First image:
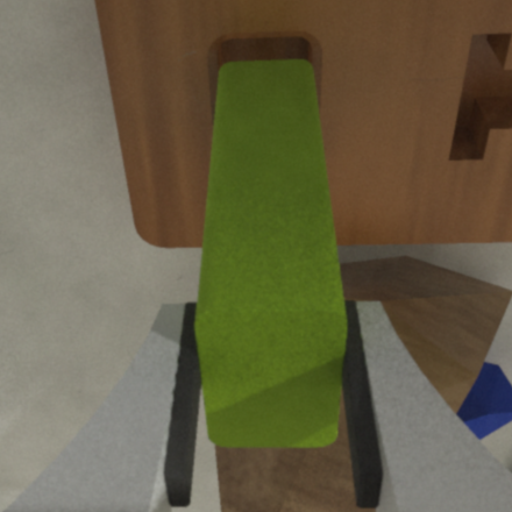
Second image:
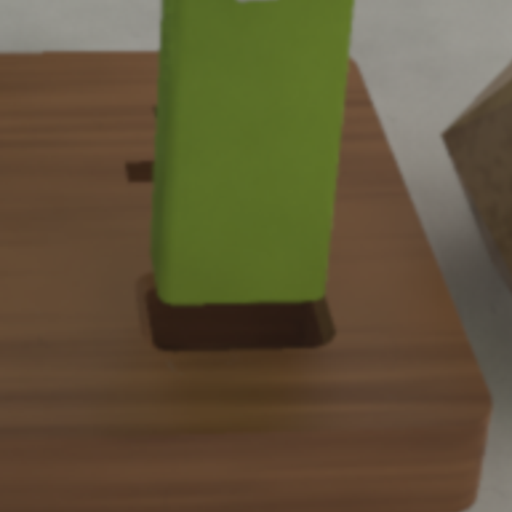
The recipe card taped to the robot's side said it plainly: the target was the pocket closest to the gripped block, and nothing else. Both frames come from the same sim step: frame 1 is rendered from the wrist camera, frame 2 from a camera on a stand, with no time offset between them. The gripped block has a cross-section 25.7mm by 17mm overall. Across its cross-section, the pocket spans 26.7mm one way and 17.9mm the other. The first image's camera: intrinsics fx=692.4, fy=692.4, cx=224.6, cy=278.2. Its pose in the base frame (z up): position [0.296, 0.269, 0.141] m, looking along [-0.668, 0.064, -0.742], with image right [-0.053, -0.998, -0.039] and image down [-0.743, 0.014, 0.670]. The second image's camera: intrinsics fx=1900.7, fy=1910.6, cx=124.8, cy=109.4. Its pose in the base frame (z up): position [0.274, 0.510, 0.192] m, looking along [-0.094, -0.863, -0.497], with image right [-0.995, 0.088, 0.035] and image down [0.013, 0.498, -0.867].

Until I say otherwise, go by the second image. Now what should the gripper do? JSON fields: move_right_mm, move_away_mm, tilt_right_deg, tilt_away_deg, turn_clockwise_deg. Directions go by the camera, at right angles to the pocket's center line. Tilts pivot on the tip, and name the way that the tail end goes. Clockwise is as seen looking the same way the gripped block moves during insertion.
{"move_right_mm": 0.1, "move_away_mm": -0.2, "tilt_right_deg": 0, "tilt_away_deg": 0, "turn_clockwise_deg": 0}

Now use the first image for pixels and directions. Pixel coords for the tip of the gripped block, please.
(266, 125)

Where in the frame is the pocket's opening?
(265, 107)

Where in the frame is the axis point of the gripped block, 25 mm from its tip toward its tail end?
(268, 202)

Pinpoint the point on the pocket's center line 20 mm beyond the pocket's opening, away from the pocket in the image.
(266, 162)

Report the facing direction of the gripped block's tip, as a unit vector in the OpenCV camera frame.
[0.04, -0.67, 0.74]

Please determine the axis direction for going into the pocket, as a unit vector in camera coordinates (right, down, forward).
[0.04, -0.67, 0.74]

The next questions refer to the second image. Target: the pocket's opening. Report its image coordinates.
(233, 308)

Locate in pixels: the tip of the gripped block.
(236, 271)

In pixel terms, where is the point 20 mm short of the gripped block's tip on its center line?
(244, 160)

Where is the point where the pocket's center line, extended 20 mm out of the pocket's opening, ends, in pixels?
(241, 200)

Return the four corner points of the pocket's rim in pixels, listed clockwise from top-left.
(143, 277), (307, 273), (327, 340), (155, 345)

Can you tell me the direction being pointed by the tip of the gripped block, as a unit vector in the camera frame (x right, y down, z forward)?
[-0.03, 0.87, 0.49]

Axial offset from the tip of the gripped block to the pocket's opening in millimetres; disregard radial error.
7 mm

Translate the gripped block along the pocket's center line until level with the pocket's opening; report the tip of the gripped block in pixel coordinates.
(233, 307)

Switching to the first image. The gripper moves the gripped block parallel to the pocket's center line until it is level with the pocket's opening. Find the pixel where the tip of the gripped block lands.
(266, 107)
